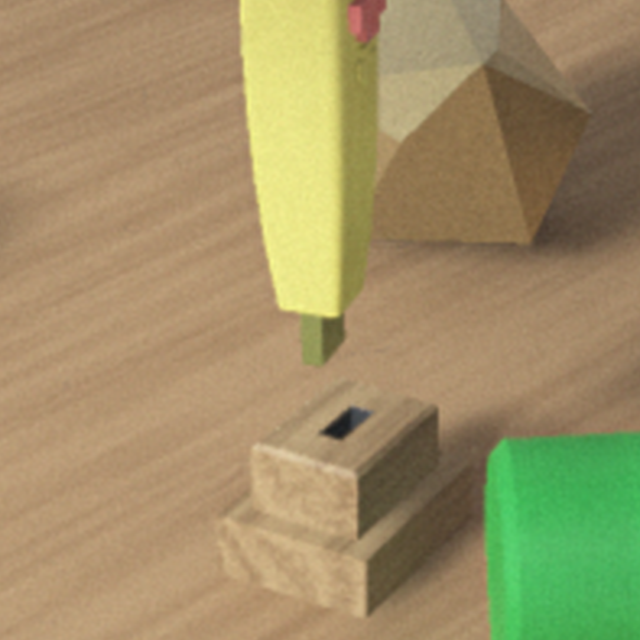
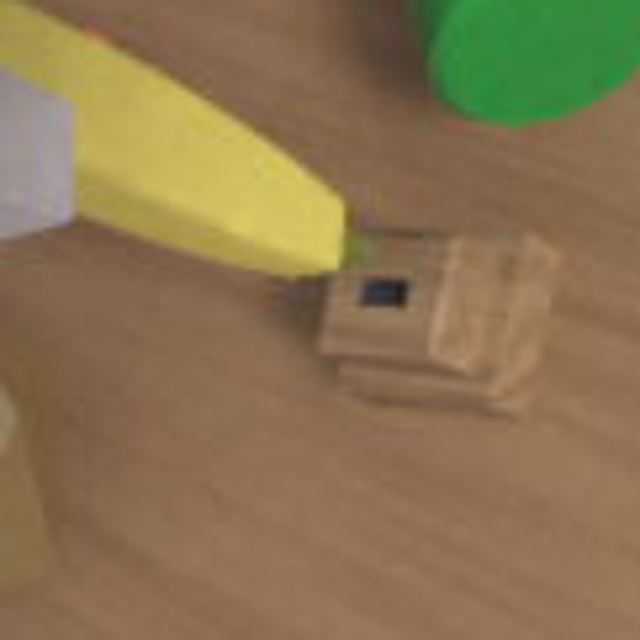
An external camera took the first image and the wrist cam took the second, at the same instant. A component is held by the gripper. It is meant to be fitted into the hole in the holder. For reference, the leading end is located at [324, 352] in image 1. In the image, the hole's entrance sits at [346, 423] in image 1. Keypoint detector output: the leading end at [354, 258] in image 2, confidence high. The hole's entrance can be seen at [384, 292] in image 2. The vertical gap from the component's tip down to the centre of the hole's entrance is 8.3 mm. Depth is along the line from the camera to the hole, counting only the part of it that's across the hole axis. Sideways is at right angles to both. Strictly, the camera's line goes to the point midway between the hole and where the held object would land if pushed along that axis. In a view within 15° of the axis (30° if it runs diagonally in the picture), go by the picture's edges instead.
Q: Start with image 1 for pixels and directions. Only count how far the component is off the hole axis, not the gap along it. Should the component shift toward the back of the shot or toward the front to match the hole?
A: Toward the back
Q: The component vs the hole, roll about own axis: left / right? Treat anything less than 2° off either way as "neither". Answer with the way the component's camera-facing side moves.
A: Right
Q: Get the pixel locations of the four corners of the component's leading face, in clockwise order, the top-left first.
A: [325, 337], [345, 340], [322, 368], [302, 364]
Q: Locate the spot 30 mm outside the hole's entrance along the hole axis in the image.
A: [343, 81]
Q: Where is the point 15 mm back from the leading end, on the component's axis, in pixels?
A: [317, 179]
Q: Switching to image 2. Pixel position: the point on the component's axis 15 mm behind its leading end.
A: [223, 195]
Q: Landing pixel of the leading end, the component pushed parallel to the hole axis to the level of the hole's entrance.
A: [419, 291]
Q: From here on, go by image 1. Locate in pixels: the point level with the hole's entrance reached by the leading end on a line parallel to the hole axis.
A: [325, 444]
